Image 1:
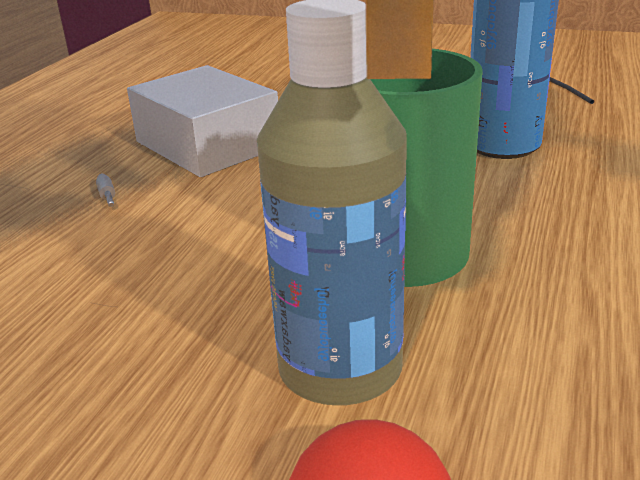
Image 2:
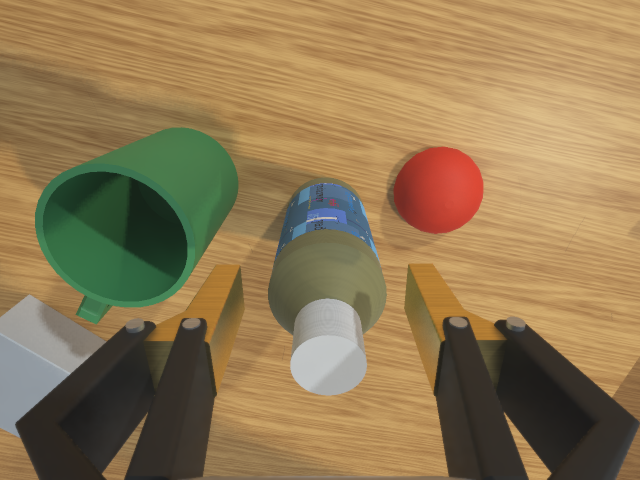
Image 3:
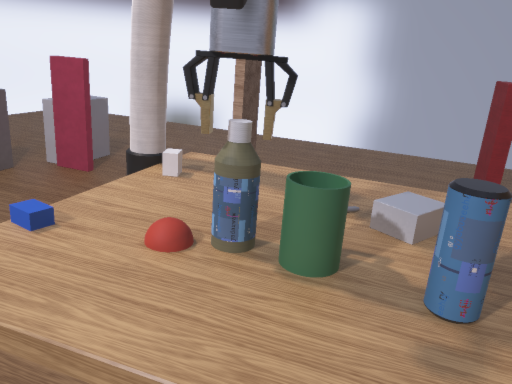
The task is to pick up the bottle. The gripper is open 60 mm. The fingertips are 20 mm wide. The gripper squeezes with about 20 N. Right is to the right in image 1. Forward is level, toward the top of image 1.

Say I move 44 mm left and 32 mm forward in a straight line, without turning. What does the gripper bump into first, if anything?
The bottle
